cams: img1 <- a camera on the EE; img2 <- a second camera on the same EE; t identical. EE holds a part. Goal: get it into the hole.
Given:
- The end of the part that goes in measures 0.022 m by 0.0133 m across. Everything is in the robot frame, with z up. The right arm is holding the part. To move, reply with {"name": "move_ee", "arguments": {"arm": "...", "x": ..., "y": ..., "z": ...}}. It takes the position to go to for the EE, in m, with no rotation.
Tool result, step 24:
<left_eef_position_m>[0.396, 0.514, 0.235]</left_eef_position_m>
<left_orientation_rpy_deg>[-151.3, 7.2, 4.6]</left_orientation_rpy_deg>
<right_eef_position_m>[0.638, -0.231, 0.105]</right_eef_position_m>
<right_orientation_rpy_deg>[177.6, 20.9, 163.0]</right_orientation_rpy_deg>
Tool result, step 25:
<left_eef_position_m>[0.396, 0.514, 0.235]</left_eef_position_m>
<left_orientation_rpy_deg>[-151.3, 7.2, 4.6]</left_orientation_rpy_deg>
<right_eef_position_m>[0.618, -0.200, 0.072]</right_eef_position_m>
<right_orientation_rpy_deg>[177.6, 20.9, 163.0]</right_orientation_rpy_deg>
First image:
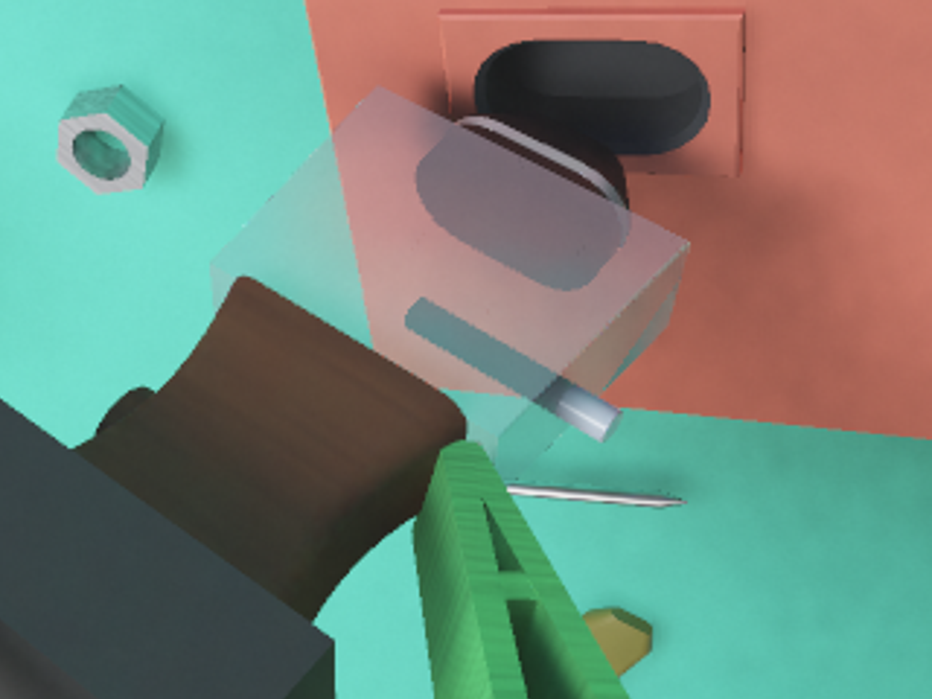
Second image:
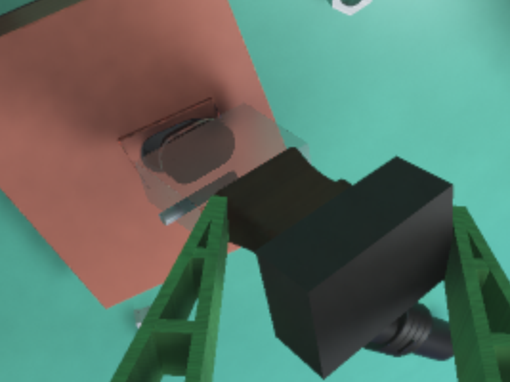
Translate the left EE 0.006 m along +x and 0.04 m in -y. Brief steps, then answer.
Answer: Now at [0.396, 0.514, 0.235]
Move by [0.006, -0.040, 0.000]
x: 0.396 + 0.006 = 0.402
y: 0.514 - 0.040 = 0.474
z: 0.235 + 0.000 = 0.235
So: {"name": "move_ee", "arguments": {"arm": "left", "x": 0.402, "y": 0.474, "z": 0.235}}
